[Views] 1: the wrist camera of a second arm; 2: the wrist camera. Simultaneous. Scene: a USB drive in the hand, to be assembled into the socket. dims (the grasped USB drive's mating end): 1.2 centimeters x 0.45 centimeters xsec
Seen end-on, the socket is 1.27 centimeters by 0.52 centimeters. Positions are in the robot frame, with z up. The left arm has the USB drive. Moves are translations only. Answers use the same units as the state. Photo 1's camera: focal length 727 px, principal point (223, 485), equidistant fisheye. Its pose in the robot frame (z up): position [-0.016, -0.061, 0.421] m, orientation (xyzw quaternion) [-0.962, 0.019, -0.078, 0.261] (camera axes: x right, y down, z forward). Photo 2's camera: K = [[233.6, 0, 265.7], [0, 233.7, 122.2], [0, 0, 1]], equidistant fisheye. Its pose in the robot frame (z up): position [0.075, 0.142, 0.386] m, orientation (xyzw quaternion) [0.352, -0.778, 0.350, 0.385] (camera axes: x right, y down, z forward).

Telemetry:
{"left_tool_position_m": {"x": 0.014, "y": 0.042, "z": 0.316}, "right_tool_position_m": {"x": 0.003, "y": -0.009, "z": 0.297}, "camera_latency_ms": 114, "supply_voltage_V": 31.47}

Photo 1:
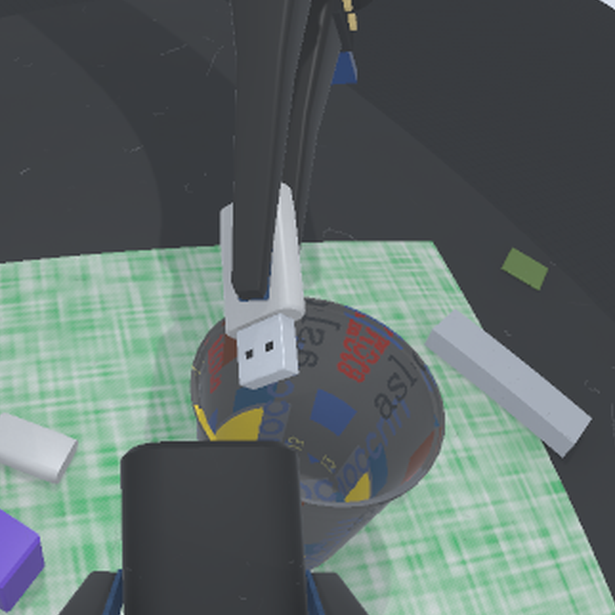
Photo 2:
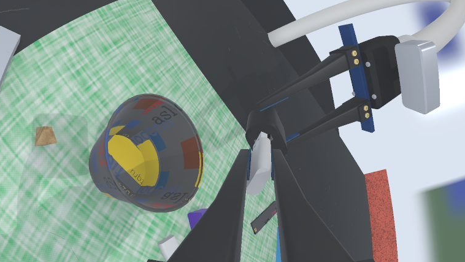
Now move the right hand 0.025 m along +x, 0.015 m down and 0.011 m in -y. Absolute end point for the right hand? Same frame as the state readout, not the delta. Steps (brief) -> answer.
Now at {"x": 0.003, "y": -0.009, "z": 0.297}
Move by {"x": 0.025, "y": -0.011, "z": -0.015}
x: 0.003 + 0.025 = 0.028
y: -0.009 - 0.011 = -0.020
z: 0.297 - 0.015 = 0.282
=> {"x": 0.028, "y": -0.020, "z": 0.282}
